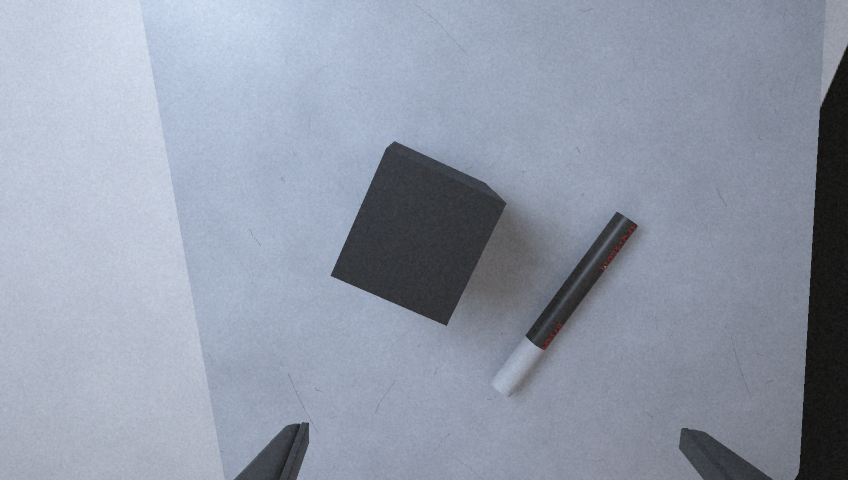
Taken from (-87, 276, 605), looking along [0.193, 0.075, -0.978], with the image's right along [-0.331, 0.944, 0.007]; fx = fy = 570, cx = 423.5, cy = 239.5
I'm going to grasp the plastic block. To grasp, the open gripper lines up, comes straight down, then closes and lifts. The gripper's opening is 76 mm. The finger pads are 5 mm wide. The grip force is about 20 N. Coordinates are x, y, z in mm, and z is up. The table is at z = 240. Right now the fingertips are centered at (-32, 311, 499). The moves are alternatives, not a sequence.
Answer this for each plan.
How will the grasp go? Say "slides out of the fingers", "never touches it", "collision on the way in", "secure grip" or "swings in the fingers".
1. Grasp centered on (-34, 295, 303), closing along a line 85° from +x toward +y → secure grip
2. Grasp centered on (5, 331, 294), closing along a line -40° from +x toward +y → never touches it
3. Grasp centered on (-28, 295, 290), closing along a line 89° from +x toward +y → secure grip
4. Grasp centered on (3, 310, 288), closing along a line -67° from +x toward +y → slides out of the fingers
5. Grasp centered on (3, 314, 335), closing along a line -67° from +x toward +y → never touches it
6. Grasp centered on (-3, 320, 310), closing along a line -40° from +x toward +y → slides out of the fingers
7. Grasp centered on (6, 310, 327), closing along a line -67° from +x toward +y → slides out of the fingers
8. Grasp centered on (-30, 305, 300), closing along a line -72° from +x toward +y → collision on the way in
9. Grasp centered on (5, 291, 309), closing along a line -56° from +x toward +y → collision on the way in
